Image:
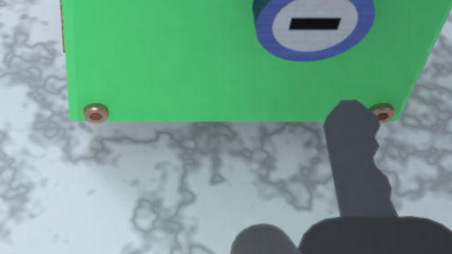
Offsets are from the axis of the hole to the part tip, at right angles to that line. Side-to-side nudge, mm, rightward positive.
-2.4 mm
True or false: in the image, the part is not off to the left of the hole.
True
